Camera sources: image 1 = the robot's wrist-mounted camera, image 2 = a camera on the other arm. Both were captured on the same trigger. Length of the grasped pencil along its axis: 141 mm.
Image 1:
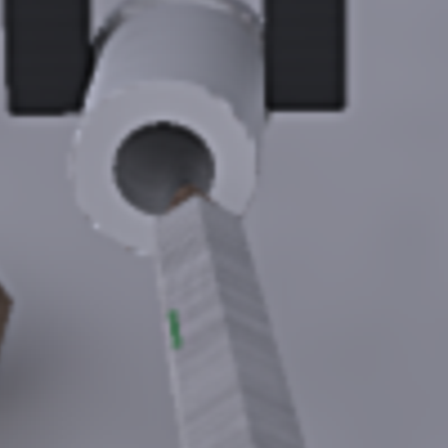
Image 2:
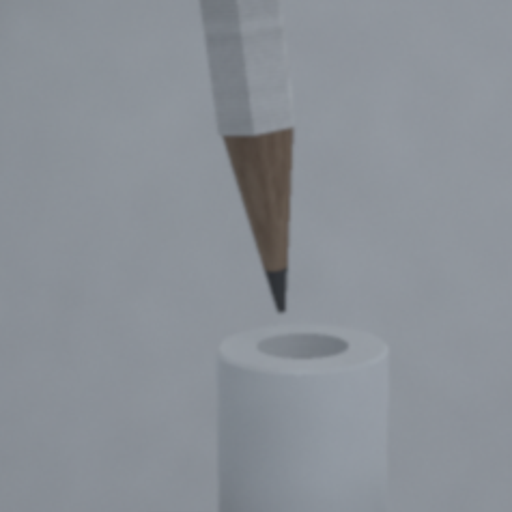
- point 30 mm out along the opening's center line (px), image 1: (142,274)
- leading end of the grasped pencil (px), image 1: (185,184)
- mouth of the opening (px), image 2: (302,345)
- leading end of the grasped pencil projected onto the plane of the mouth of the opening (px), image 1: (187,171)
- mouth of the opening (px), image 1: (164,169)
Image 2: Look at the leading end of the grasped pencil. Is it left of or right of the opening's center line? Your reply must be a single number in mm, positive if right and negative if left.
-3
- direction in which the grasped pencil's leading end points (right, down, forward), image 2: [0.10, 0.96, 0.26]
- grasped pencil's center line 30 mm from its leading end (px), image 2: (248,62)
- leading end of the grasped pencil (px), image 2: (281,311)
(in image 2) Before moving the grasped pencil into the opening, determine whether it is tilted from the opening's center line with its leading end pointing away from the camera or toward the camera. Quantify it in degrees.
away, 4.9°
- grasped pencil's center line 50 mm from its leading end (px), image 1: (216,329)
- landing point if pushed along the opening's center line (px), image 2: (281,344)
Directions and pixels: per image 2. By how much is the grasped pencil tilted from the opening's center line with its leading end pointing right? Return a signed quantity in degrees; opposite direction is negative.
6.9
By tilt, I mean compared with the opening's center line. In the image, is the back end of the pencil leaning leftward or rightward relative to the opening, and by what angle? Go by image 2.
Leftward, 6.9°
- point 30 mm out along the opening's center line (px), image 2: (303,95)
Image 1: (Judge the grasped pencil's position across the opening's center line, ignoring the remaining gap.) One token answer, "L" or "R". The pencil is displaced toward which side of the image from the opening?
R
